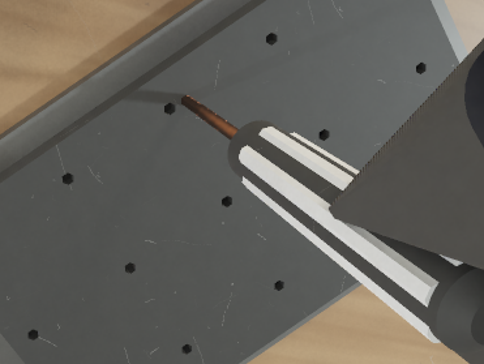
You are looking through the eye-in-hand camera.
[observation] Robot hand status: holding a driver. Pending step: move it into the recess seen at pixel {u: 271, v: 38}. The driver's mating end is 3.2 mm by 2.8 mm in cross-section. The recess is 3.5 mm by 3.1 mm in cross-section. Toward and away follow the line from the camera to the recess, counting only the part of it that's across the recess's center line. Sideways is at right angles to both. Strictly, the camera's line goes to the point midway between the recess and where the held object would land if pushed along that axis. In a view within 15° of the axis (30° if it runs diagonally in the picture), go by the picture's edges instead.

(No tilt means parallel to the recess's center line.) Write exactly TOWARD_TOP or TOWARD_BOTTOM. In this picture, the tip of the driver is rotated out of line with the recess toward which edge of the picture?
TOWARD_TOP
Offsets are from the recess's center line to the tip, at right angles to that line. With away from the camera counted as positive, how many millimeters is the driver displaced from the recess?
-15.0 mm
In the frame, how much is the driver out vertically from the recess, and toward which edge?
24.0 mm, toward the bottom edge
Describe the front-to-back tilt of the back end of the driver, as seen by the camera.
Leaning away from the camera
